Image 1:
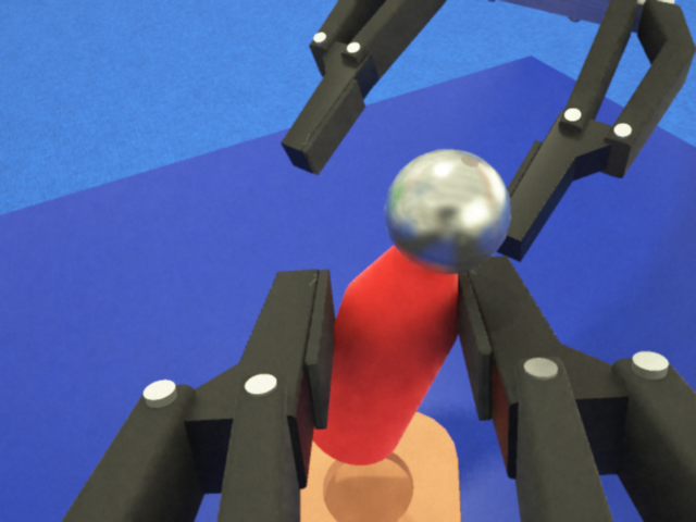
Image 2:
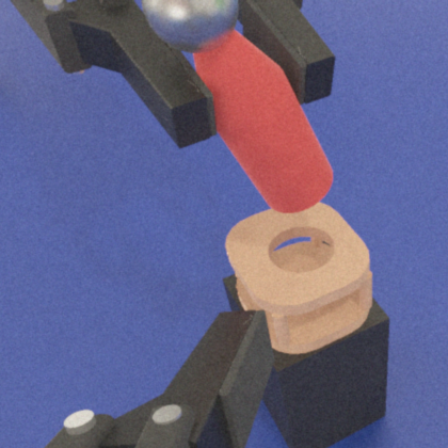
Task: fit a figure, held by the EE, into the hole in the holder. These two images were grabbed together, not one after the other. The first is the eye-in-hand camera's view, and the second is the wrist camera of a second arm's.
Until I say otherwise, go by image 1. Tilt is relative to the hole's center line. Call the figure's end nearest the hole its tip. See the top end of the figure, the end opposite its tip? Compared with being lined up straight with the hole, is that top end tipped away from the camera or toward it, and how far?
Toward the camera, 3 degrees.
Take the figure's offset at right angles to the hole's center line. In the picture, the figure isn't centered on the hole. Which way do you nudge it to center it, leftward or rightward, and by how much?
Rightward, 1.2 mm
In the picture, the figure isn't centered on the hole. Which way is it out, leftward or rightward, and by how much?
Leftward, 1.2 mm
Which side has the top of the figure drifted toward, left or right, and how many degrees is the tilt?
Right, 19°
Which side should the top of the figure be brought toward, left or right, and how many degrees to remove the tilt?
Left, 19°
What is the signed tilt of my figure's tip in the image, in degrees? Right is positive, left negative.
-19°
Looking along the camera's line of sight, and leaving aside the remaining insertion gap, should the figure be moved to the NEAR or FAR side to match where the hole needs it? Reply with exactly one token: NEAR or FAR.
NEAR
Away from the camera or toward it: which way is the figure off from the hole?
away
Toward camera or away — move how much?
1.5 mm toward the camera.
